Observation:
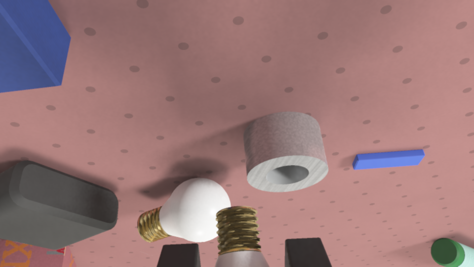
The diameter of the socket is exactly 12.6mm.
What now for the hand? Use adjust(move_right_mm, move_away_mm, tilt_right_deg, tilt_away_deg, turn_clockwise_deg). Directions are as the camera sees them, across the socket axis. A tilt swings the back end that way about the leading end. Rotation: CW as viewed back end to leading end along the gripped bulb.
adjust(15.7, 1.5, -1, -4, 0)
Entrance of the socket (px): (287, 175)
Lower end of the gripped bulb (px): (236, 212)
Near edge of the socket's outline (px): (287, 165)
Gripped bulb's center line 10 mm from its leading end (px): (239, 248)
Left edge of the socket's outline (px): (266, 177)
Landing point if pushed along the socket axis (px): (233, 178)
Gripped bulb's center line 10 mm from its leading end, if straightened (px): (238, 247)
